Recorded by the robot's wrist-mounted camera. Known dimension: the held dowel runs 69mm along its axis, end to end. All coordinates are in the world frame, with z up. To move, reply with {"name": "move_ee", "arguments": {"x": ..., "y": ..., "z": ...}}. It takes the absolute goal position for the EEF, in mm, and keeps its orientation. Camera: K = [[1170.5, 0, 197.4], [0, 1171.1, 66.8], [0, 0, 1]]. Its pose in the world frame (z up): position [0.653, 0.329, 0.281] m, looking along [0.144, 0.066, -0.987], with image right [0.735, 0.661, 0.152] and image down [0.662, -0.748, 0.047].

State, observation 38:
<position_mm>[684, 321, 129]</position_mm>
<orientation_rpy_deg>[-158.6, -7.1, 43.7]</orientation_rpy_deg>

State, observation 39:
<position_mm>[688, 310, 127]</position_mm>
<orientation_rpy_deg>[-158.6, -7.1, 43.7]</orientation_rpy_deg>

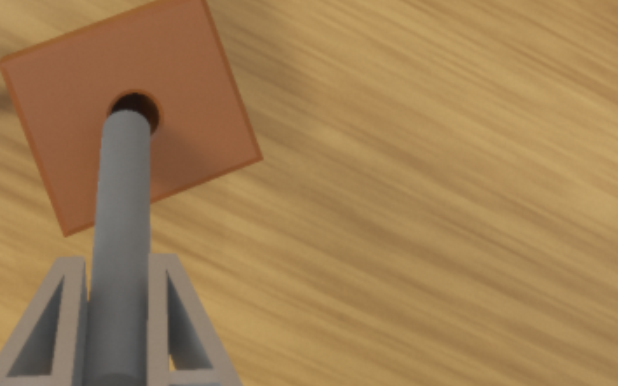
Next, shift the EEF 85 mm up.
{"name": "move_ee", "arguments": {"x": 688, "y": 310, "z": 212}}
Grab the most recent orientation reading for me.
[-158.6, -7.1, 43.7]
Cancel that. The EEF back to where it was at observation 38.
{"name": "move_ee", "arguments": {"x": 684, "y": 321, "z": 129}}
